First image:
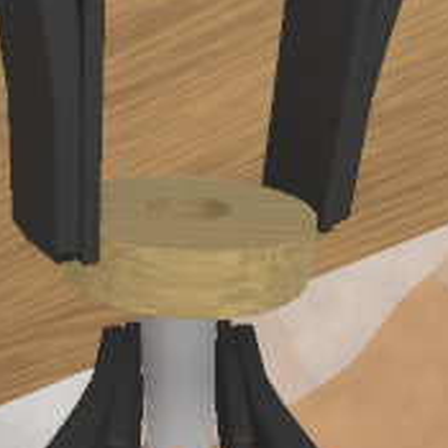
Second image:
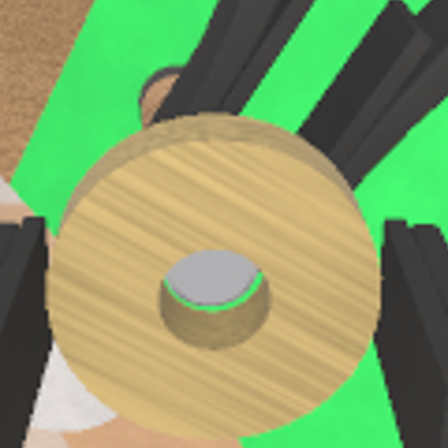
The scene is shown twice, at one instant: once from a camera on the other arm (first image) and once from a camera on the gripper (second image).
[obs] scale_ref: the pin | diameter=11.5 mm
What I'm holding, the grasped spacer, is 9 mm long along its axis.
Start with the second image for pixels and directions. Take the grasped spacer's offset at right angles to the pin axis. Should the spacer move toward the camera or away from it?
away
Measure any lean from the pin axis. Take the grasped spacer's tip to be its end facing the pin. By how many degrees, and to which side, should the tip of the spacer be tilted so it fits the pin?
4° to the left
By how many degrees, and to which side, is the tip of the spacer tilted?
4° to the right
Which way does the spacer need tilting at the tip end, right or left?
Left
